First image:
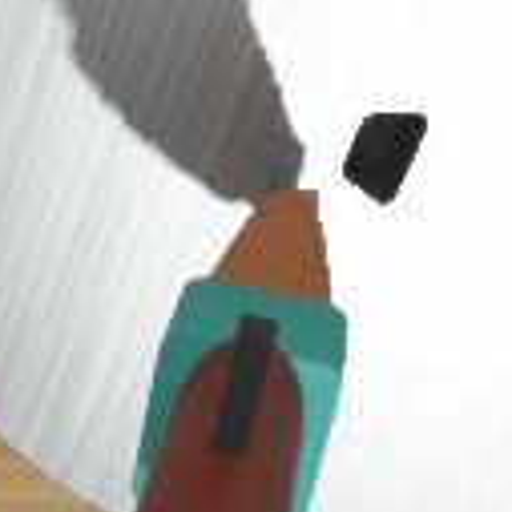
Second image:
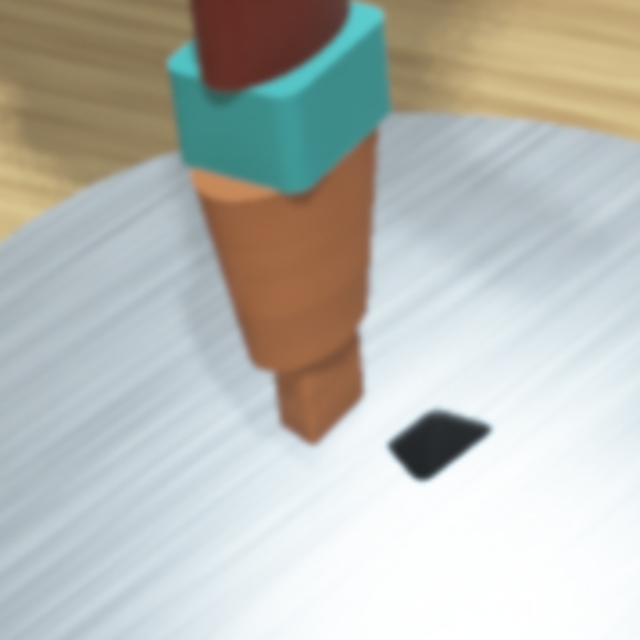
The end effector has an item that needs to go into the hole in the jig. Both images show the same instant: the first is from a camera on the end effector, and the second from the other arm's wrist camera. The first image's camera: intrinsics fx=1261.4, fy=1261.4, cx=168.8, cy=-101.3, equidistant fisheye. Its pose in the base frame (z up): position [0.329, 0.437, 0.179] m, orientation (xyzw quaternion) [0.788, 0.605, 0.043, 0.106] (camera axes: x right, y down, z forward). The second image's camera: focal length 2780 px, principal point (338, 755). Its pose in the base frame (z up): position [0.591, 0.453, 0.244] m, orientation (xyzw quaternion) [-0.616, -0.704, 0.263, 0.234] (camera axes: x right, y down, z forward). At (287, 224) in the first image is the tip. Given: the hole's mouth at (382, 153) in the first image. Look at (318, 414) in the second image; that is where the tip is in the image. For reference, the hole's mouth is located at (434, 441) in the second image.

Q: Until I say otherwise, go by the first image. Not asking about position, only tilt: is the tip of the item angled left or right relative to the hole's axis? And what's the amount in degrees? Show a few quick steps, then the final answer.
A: Tip at (287, 224)
30 mm back along its center line: (251, 371)
If it were straight, that would be at (295, 389)
The difference has a component of 41.4 px left
At about 12.21 px/mm, that's 41.4 / 12.21 = 3.4 mm
Its tail end leans asin(3.4 / 30) = 7° that way, so its tip points right
Answer: Right, 7°
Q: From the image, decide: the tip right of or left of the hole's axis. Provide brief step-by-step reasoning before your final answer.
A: Tip at (287, 224), hole at (382, 153)
Gap along the axis ≈ 4.9 mm
Pushed straight in, it lands at (286, 203)
Its miss has a component of 102.3 px left
Scale that way ≈ 9.41 px/mm
Offset = 102.3 / 9.41 = 10.9 mm
Answer: Left
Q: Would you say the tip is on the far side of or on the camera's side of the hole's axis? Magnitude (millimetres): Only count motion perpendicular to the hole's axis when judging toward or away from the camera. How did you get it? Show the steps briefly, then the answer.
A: The first image: tip at (287, 224), hole at (382, 153)
The second image: tip at (318, 414), hole at (434, 441)
Let g be the gap along the axis, d the offset away from the first image's camera, and s the offset to the right in the first image
s ≈ -10.9 mm
In the first image it looks 4.9 mm out along the axis: 0.42 g + 0.9 d + 0.09 s = 4.9
In the second image it looks 2.1 mm out along the axis: 0.74 g - 0.66 d - 0.12 s = 2.1
Solving: g = 4.9 mm, d = 4.3 mm
Answer: Far side, 4.3 mm
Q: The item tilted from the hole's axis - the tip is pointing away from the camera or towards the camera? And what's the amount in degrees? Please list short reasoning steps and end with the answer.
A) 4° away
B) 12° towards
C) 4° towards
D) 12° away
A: Tip at (287, 224)
30 mm back along its center line: (251, 371)
If it were straight, that would be at (295, 389)
The difference has a component of 21.6 px towards the camera
At about 9.87 px/mm, that's 21.6 / 9.87 = 2.2 mm
Its tail end leans asin(2.2 / 30) = 4° that way, so its tip points away from the camera
Answer: A
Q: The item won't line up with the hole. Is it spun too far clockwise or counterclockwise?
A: It's spun 10° too far counterclockwise.
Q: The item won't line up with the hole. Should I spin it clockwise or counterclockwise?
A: Spin it 10° clockwise.
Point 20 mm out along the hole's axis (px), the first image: (403, 242)
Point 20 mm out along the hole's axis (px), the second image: (441, 282)
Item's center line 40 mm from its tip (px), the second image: (276, 43)
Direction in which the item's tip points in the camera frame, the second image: [0.09, 0.73, 0.68]
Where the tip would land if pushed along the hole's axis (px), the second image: (318, 452)
